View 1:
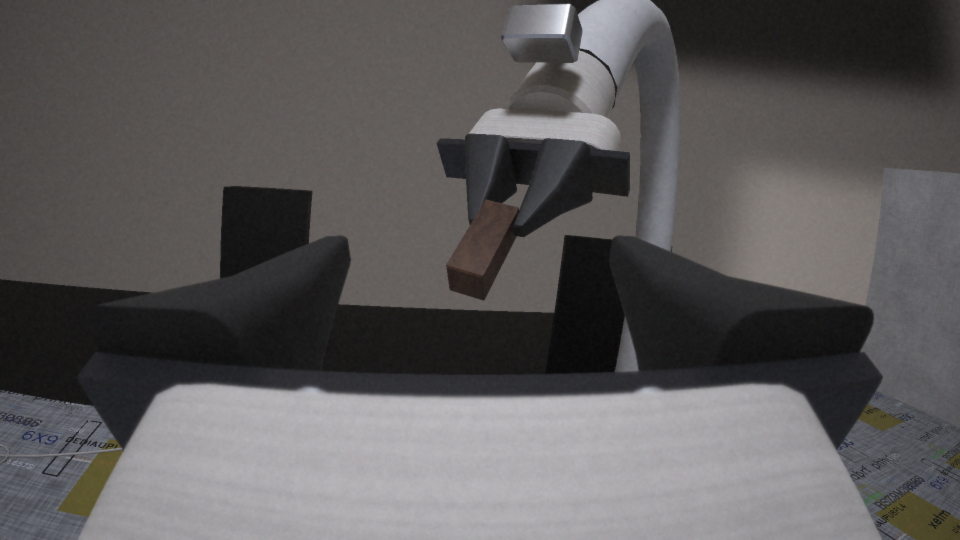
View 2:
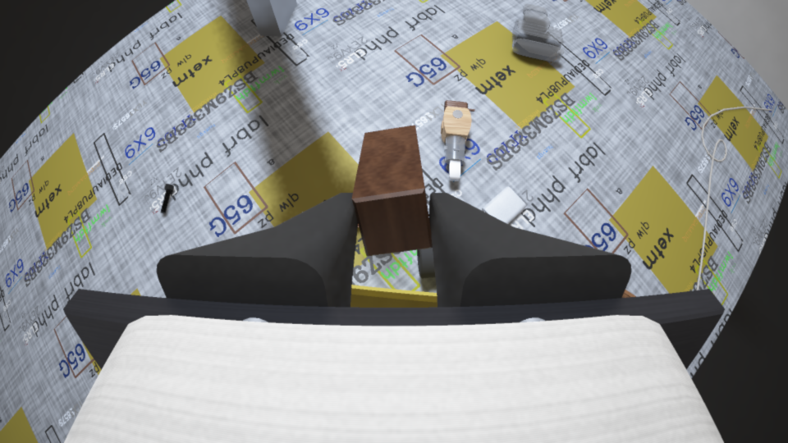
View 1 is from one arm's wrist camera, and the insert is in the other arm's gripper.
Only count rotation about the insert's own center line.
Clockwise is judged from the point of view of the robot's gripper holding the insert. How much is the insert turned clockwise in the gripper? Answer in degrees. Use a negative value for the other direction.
-9

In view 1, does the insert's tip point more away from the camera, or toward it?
Toward

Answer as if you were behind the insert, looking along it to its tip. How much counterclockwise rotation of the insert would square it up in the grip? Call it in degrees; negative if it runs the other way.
-9
